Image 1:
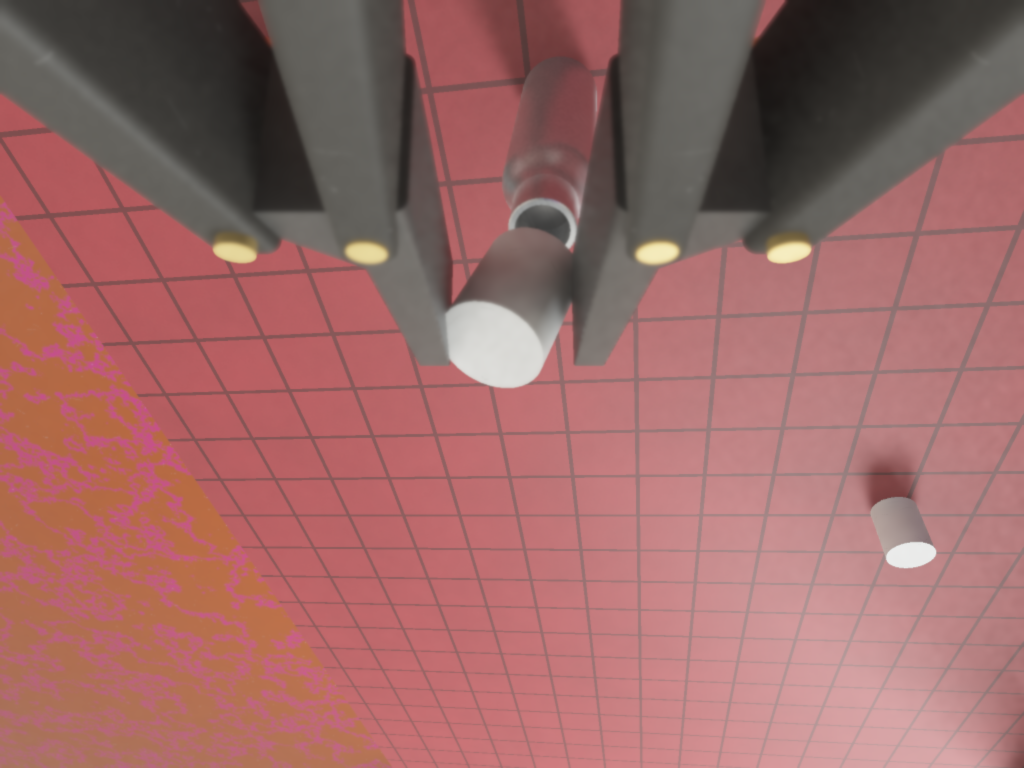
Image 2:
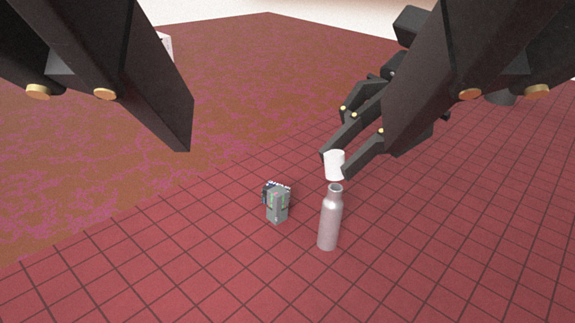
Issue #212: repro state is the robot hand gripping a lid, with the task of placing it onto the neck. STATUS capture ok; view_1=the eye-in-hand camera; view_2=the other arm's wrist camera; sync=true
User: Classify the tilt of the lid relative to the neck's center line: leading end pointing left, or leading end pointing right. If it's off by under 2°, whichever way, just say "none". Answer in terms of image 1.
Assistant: right

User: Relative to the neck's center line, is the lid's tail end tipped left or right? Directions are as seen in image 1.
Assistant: left

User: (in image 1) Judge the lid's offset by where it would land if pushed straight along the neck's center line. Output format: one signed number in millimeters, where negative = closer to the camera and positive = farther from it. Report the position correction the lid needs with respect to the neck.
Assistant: -1.6

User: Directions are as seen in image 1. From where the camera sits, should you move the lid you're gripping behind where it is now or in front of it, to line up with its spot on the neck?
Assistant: In front

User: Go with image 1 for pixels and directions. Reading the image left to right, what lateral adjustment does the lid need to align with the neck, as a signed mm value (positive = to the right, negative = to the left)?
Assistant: +0.8 mm

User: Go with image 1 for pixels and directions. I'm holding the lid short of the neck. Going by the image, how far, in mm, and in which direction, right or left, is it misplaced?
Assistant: 0.8 mm, left

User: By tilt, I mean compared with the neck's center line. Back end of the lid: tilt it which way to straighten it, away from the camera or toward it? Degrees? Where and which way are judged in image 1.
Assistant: Toward the camera, 3°

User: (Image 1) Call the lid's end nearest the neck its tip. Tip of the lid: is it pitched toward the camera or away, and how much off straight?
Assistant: Toward, 3°
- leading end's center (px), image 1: (533, 269)
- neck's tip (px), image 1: (542, 230)
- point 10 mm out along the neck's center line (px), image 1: (539, 255)
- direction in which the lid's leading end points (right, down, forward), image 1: [0.33, -0.67, 0.67]
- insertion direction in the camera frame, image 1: [0.10, -0.68, 0.73]
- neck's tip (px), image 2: (335, 187)
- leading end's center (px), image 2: (335, 176)
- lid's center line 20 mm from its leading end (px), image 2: (334, 157)
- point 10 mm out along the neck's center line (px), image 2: (337, 178)
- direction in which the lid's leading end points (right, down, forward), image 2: [0.13, 0.91, 0.40]
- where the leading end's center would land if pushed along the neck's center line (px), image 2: (334, 187)
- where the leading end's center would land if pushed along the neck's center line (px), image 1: (537, 236)

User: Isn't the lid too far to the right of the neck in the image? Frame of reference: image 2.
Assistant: No
